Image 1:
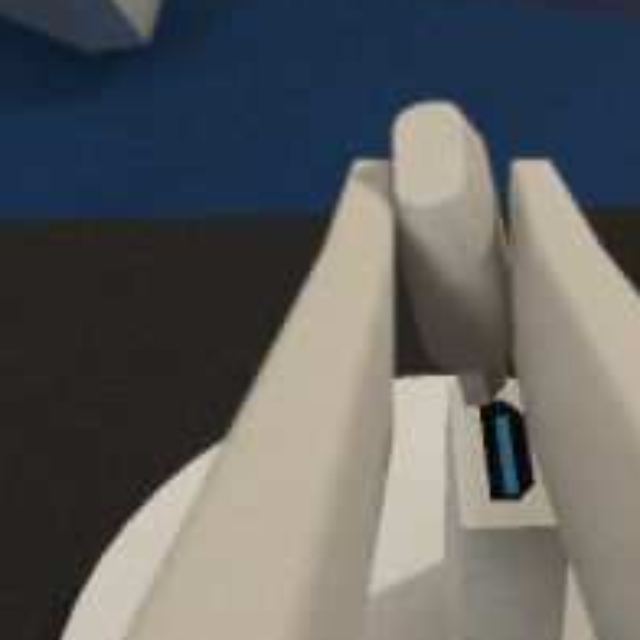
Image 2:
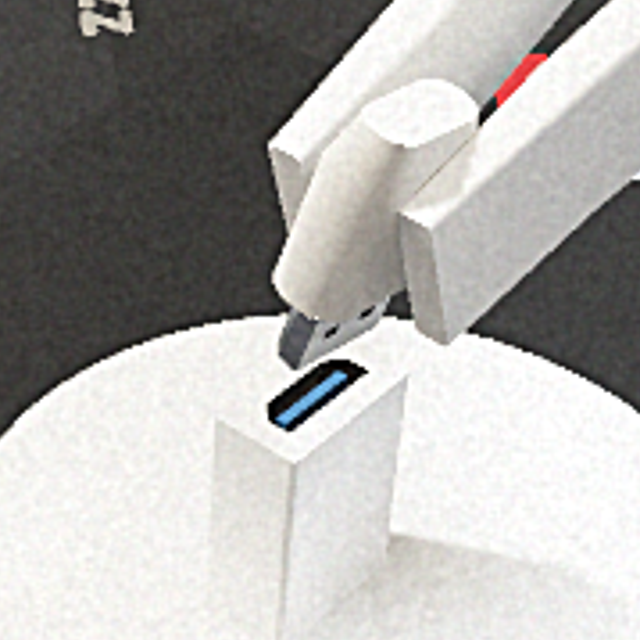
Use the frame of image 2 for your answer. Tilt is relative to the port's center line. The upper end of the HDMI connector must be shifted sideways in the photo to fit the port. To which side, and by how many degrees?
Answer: Left, 14°
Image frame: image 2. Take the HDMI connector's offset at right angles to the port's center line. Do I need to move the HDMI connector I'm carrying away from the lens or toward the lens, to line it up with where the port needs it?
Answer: I need to move it away from the lens.
